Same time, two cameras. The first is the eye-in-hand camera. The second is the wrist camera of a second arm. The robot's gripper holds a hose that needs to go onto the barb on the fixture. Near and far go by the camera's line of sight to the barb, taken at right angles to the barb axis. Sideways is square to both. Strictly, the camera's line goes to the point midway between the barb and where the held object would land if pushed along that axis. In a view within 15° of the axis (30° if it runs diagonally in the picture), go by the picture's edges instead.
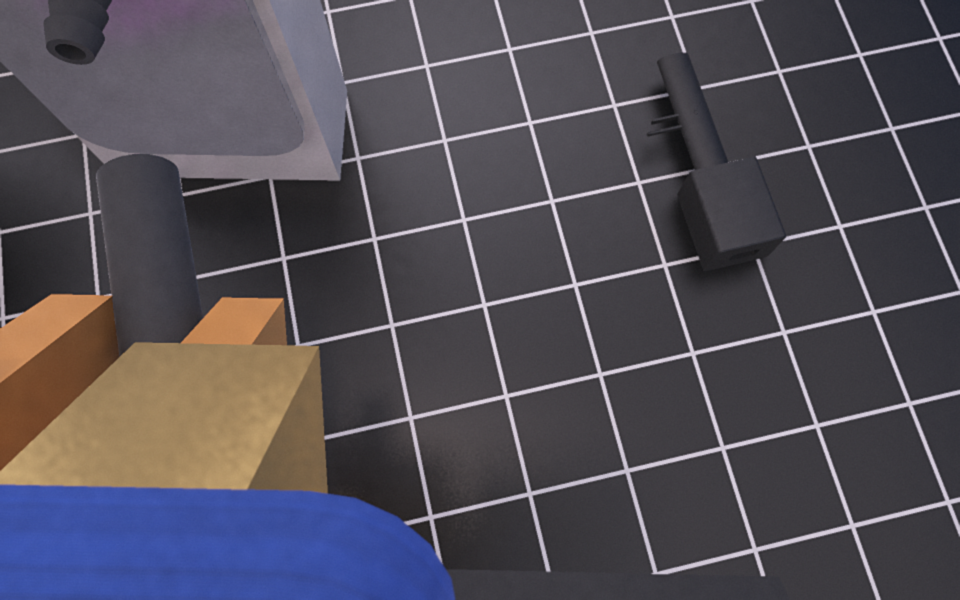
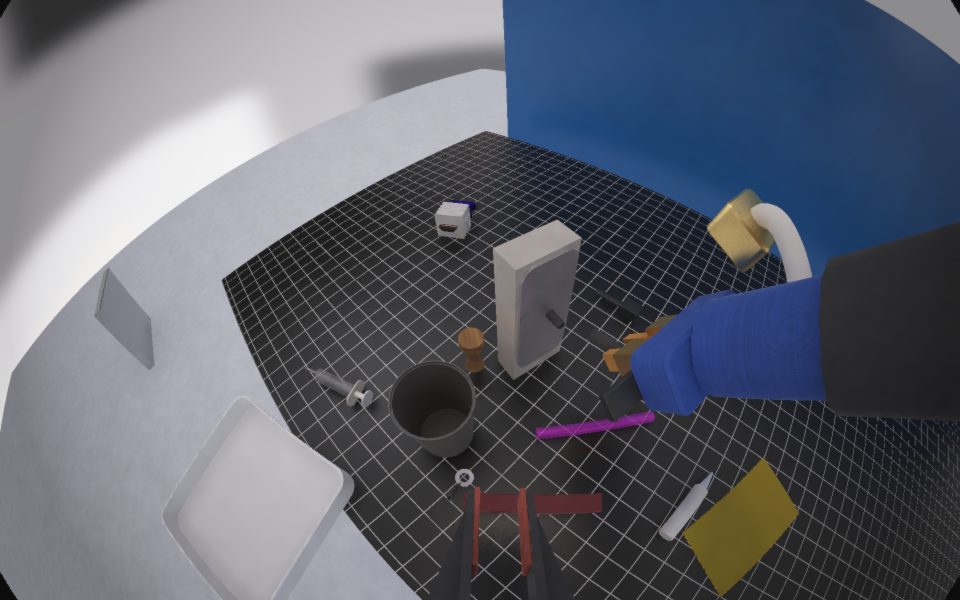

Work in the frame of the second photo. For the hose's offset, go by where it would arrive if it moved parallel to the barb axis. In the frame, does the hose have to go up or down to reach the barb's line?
It has to go down in the frame.
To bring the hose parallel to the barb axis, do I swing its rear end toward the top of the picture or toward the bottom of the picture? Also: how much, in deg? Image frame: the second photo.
14° down
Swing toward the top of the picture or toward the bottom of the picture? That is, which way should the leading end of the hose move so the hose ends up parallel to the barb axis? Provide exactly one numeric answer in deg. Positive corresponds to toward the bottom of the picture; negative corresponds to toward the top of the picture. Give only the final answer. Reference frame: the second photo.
-14
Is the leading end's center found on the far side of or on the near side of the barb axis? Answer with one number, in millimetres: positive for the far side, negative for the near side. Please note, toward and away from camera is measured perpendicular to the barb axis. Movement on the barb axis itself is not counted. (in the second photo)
7.1
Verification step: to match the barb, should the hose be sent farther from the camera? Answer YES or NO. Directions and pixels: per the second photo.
NO
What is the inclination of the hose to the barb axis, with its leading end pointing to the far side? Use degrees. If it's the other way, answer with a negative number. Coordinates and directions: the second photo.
-8
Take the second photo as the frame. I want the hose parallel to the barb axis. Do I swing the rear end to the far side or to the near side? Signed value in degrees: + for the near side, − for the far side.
8
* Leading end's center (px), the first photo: (138, 173)
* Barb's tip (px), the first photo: (70, 52)
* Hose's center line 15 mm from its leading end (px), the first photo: (151, 265)
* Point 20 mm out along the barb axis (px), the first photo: (46, 169)
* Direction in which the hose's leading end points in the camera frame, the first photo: [-0.26, -0.92, 0.31]
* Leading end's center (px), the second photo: (591, 334)
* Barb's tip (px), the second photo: (561, 326)
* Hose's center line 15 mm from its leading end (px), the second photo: (607, 344)
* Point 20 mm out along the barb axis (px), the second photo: (578, 342)
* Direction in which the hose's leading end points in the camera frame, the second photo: [-0.74, -0.45, 0.49]
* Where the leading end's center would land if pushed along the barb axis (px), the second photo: (574, 318)
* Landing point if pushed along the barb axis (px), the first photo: (157, 53)
